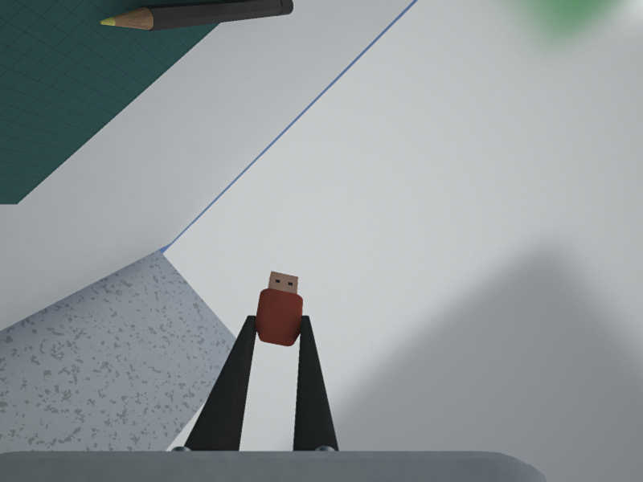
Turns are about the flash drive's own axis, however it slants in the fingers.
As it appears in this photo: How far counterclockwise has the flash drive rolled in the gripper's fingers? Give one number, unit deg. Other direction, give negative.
-16.3
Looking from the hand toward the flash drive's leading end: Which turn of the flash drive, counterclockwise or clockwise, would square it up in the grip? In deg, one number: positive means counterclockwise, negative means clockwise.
16.3
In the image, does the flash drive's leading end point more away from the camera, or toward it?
Away
